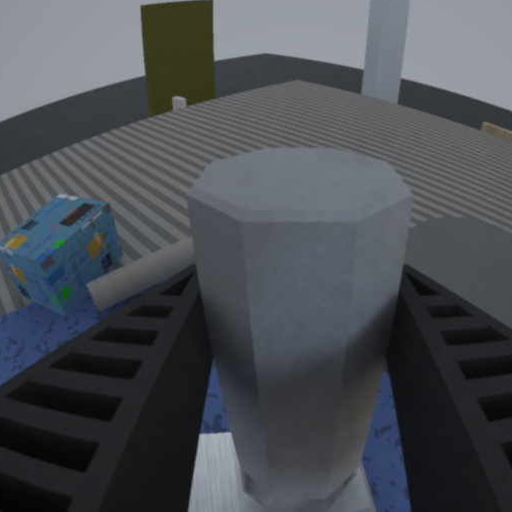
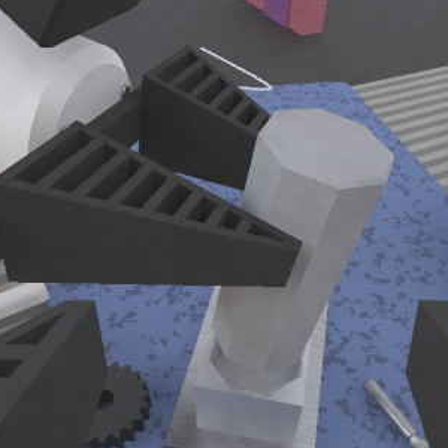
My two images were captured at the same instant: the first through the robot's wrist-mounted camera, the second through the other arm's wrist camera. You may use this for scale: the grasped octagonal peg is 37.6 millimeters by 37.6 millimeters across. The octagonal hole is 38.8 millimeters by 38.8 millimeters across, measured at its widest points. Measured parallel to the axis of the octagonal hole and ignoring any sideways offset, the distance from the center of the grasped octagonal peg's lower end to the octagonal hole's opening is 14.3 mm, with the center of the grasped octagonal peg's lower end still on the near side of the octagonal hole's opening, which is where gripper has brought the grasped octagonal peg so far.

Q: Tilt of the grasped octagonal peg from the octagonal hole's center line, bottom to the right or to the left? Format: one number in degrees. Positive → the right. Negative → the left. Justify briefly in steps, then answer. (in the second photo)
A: Bottom at (259, 332)
50 mm back along its center line: (290, 246)
If it were straight, that would be at (269, 243)
The difference has a component of 22.0 px to the right
At about 2.93 px/mm, that's 22.0 / 2.93 = 7.5 mm
Its top leans asin(7.5 / 50) = 9° that way, so its bottom points to the left
Answer: -9
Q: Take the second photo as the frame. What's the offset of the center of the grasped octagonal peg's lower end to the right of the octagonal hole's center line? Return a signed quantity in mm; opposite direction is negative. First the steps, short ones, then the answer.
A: Bottom at (259, 332), octagonal hole at (257, 351)
Gap along the axis ≈ 14.3 mm
Pushed straight in, it lands at (257, 352)
Its miss has a component of 0.3 px to the left
Scale that way ≈ 2.3 px/mm
Offset = 0.3 / 2.3 = 0.1 mm
Answer: -0.1
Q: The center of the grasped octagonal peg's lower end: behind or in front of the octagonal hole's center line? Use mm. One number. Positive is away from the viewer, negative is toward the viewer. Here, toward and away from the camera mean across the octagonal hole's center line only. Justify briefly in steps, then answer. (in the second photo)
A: The second photo: bottom at (259, 332), octagonal hole at (257, 351)
The first photo: bottom at (299, 449), octagonal hole at (296, 463)
Let g be the gap along the axis, d the offset away from the second photo's camera, and s the offset to the right in the second photo
s ≈ -0.1 mm
In the second photo it looks 7.9 mm out along the axis: 0.58 g + 0.81 d = 7.9
In the first photo it looks 0.5 mm across the axis (right is positive): -0.94 d - 0.34 s = 0.5
Solving: g = 14.3 mm, d = -0.5 mm
Answer: -0.5
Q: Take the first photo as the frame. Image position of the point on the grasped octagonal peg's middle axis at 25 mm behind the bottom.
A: (299, 406)
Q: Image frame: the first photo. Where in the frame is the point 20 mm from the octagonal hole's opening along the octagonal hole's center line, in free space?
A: (298, 443)
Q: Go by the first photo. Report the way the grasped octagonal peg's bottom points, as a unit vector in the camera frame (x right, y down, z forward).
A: [0.00, 0.88, 0.47]
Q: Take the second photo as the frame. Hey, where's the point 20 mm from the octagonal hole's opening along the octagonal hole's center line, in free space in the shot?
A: (260, 323)
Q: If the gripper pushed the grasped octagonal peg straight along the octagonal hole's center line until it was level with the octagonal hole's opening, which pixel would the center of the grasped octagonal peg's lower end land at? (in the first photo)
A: (298, 463)
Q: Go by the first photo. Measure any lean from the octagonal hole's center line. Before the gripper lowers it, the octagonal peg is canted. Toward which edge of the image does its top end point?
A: Left
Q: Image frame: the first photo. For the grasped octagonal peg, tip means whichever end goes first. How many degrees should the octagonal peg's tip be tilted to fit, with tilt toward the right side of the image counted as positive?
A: -3°
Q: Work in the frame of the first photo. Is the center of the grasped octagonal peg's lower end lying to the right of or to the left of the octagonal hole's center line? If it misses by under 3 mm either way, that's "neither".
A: neither
